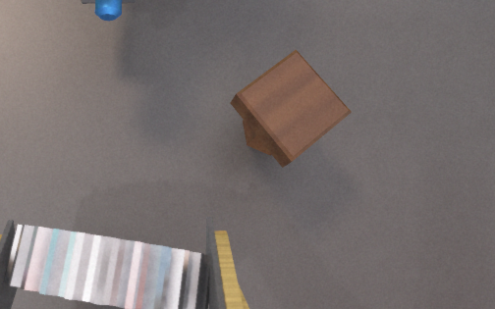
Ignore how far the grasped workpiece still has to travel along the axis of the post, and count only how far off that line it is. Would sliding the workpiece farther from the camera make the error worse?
Yes

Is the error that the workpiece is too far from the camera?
Yes

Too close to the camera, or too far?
Too far.

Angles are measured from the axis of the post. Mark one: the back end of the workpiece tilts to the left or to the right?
left

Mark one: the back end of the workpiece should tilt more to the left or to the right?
right

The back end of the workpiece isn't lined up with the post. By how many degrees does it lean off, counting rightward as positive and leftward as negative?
-9°

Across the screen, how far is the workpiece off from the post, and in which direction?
3.4 mm to the right

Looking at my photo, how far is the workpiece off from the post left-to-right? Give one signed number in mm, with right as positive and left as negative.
+3.4 mm

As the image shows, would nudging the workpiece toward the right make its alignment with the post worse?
Yes
